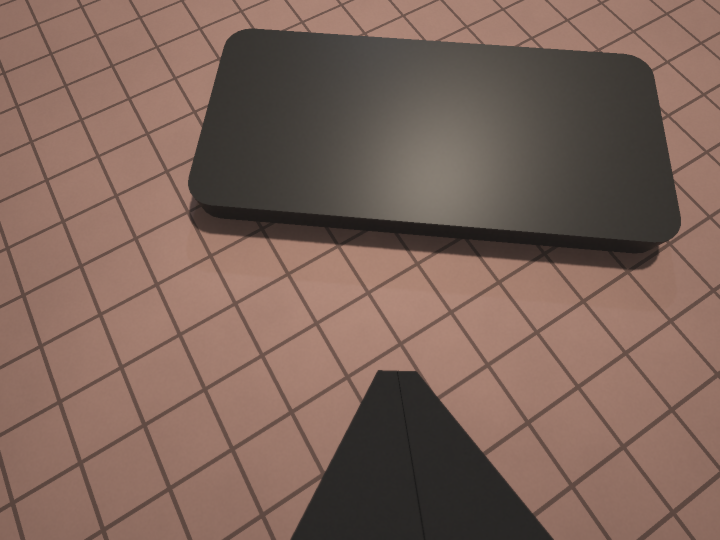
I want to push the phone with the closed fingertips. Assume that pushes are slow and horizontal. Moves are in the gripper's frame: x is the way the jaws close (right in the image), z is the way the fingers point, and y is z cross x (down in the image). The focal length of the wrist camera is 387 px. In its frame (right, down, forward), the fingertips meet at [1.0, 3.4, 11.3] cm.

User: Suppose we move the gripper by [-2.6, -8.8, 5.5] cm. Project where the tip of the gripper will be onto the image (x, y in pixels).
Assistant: [326, 97]

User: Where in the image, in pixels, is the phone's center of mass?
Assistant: [430, 132]

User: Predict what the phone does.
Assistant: It slides, and turns clockwise by about 30° (seen from above).

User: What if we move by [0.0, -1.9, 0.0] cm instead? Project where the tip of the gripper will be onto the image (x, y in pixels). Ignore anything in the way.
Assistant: [398, 324]
